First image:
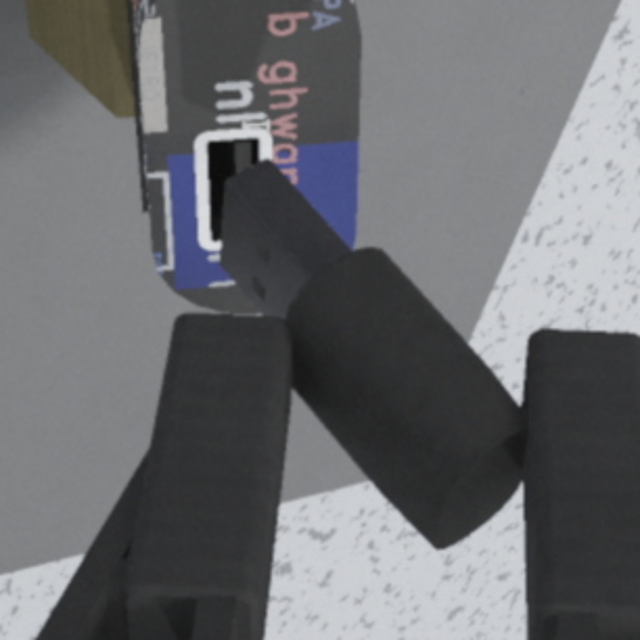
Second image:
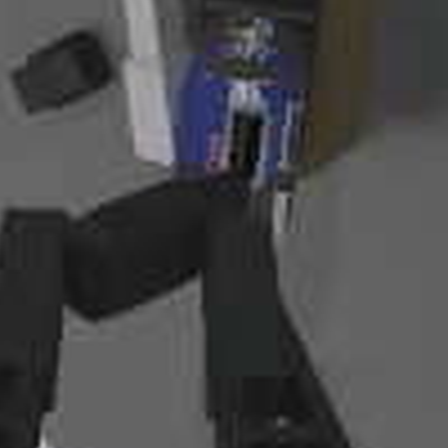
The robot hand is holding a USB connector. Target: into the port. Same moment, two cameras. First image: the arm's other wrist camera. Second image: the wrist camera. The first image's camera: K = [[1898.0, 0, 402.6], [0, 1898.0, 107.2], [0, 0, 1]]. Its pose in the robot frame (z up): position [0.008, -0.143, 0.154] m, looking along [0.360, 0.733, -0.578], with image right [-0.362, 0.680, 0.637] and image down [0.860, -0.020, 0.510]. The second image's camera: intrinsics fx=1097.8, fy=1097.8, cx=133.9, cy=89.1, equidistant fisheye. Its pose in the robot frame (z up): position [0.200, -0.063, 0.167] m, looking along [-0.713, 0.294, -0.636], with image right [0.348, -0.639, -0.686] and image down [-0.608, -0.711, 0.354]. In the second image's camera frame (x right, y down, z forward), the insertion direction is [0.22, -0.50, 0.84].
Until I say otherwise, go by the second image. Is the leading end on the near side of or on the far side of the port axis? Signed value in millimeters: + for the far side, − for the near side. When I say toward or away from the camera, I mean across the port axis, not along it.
5

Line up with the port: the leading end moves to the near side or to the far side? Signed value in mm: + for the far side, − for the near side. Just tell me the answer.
-5

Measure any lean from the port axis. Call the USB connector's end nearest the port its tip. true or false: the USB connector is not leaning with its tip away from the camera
false

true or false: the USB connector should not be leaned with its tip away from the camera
true

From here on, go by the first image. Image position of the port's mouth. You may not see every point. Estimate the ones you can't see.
[234, 190]

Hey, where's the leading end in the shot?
[242, 210]

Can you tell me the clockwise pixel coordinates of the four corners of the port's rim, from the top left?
[205, 140], [260, 136], [261, 237], [210, 242]

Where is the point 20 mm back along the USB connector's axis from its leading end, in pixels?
[390, 380]

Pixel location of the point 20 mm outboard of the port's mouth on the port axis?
[257, 356]

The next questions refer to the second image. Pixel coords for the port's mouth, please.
[245, 146]

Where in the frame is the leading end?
[234, 207]

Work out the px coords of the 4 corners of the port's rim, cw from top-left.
[234, 110], [264, 115], [256, 181], [227, 176]

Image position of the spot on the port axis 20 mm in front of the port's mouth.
[225, 224]

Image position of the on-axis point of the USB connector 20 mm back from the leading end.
[146, 245]

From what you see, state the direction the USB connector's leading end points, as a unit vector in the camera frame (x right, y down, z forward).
[0.67, -0.18, 0.72]

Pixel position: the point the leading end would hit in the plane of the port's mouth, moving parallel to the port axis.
[242, 175]

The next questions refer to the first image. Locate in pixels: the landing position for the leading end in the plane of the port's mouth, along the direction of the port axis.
[232, 143]

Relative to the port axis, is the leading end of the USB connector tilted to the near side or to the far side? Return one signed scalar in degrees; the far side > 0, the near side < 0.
-15

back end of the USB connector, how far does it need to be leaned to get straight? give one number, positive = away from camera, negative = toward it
-15°
